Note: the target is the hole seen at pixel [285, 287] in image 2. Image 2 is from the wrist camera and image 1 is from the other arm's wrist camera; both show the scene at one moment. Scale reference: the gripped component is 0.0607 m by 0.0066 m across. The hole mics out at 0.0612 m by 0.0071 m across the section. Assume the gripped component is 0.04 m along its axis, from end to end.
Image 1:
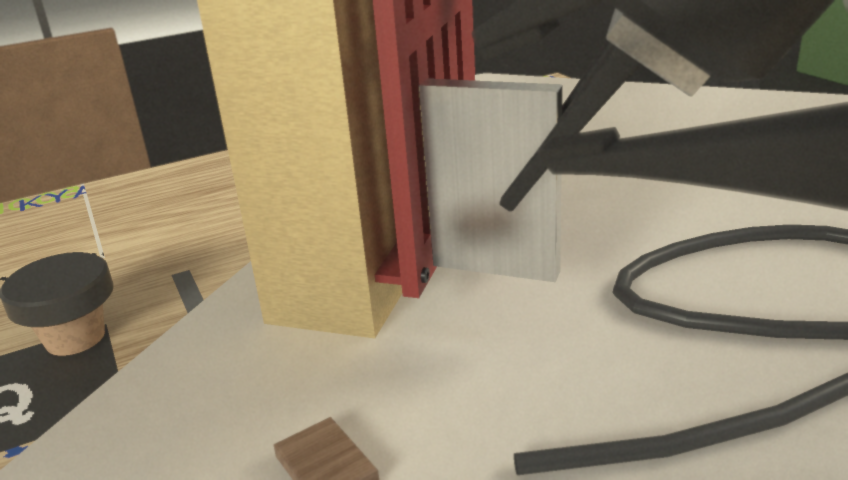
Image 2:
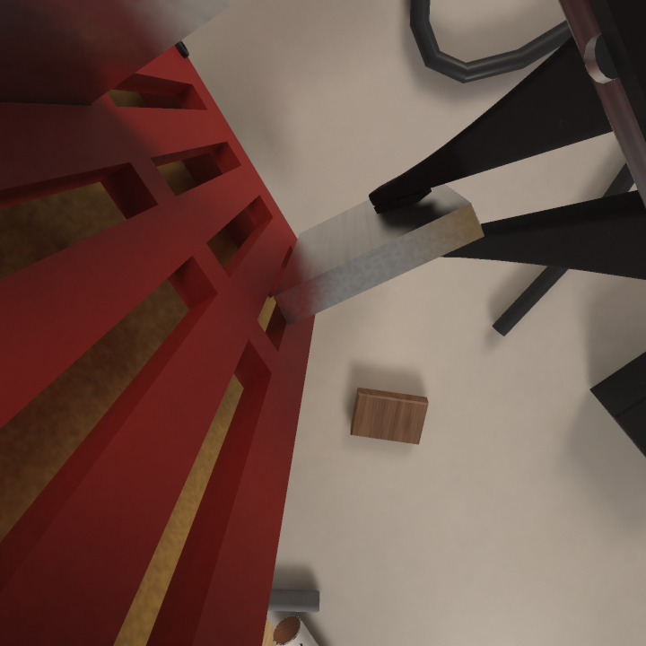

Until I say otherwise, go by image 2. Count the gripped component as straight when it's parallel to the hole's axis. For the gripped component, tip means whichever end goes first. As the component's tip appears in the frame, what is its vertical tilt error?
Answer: Tip tilted up
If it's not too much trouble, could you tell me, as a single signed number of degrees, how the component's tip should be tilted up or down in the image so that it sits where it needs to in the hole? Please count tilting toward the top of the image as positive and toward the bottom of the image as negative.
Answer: -4°
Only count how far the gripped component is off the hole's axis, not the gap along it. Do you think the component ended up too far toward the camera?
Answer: No
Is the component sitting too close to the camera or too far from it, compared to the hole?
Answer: Too far
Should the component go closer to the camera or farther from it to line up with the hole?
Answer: Closer
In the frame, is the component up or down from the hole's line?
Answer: It's up from the line in the frame.
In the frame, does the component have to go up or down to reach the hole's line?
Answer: It has to go down in the frame.
